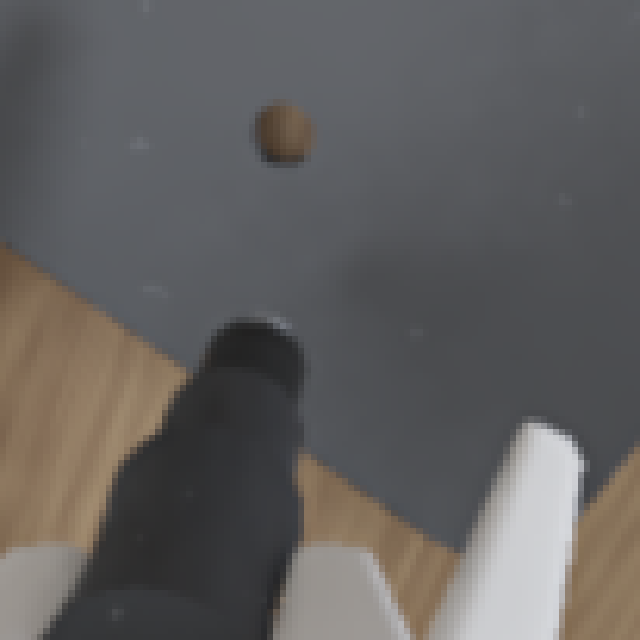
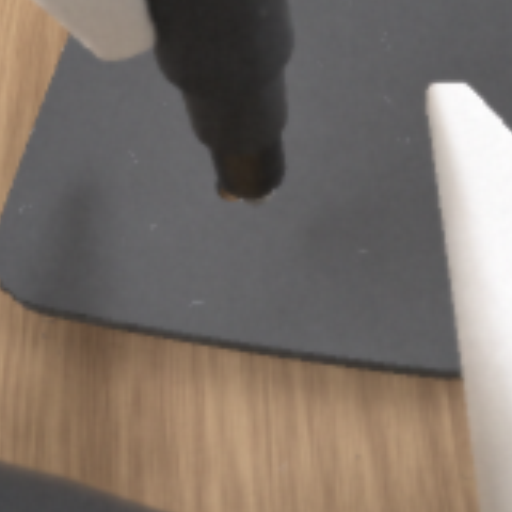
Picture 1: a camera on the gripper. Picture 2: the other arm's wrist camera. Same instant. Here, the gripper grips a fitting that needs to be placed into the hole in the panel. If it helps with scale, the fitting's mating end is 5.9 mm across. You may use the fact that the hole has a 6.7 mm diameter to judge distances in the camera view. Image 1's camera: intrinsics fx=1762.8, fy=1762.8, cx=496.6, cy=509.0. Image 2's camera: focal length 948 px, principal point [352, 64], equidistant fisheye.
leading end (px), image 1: [263, 342]
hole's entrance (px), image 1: [283, 134]
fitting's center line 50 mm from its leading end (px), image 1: [183, 584]
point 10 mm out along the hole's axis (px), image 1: [272, 150]
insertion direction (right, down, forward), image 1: [0.00, -0.36, 0.93]
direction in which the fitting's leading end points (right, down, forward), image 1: [-0.01, -0.43, 0.90]
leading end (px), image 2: [255, 187]
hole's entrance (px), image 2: [233, 184]
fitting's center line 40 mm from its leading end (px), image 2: [222, 31]
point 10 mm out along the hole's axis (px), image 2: [224, 155]
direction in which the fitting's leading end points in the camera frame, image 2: [0.00, 0.53, 0.85]
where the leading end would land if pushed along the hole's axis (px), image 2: [274, 258]
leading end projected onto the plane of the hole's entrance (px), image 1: [291, 281]
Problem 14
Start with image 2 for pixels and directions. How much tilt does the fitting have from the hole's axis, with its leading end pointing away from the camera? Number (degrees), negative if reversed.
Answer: 4
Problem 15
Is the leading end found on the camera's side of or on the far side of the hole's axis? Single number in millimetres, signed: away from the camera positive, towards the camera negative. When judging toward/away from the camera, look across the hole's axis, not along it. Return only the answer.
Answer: -15.6
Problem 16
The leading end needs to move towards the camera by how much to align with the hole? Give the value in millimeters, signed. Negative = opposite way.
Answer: -15.6
